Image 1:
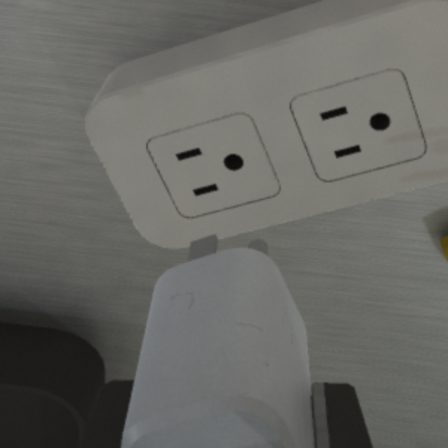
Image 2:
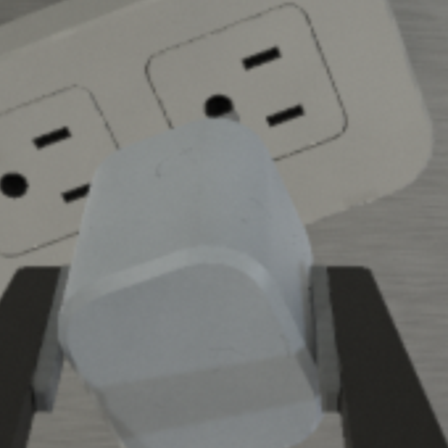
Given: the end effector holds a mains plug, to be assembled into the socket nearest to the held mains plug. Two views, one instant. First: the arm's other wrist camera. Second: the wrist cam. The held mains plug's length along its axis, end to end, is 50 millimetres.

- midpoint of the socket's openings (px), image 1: (214,167)
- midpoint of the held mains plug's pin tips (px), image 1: (234,253)
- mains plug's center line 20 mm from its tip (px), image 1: (230,323)
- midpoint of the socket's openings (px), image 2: (248,96)
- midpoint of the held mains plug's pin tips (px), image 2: (205,163)
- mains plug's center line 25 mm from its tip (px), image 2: (200,252)
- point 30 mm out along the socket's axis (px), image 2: (259,174)
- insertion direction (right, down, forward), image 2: [-0.05, -0.38, 0.92]
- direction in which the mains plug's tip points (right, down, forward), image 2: [0.00, -0.40, 0.92]
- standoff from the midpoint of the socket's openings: 29.5 mm
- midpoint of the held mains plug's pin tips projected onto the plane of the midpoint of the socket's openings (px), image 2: (201,88)
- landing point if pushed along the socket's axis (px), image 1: (244,175)
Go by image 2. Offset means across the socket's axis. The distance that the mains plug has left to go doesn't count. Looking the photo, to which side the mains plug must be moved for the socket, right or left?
Right
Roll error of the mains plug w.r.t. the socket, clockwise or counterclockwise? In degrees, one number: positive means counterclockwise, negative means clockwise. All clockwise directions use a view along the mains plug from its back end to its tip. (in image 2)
1
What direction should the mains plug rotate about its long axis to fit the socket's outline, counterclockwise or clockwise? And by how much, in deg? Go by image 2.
1 degree clockwise
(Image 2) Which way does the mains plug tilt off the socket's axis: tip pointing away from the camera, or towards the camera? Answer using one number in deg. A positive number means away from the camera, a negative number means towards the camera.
-1
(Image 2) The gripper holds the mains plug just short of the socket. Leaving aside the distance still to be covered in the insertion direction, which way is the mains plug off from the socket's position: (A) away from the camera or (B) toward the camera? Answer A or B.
B
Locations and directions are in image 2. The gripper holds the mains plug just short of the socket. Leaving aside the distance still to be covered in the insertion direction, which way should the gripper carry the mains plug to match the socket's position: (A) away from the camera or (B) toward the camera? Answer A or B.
A
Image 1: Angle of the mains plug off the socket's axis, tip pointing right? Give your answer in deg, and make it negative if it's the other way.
-3
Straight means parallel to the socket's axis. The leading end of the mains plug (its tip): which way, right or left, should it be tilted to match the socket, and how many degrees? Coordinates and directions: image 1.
Right, 3°
